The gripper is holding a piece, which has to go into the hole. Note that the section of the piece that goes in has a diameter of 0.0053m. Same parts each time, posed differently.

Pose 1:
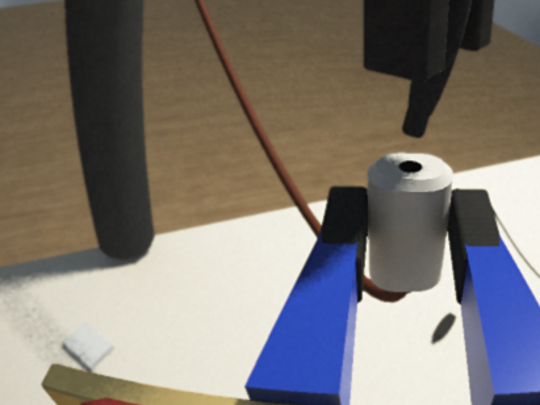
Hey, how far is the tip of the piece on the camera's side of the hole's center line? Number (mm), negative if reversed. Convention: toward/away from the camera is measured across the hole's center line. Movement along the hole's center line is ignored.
3

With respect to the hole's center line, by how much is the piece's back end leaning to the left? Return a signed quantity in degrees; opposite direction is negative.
-13

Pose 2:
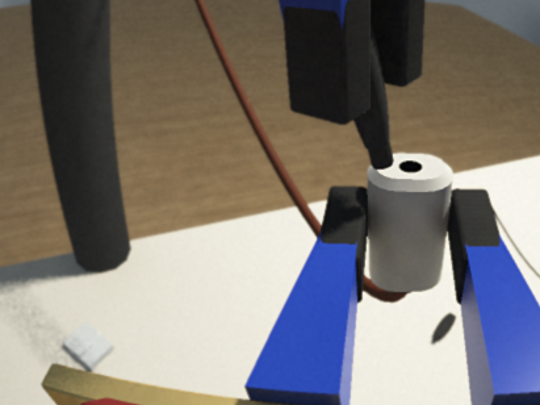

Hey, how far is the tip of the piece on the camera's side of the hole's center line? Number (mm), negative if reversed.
5

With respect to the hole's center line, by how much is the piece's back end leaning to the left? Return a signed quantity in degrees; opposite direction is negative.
13

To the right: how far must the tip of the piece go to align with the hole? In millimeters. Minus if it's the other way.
6
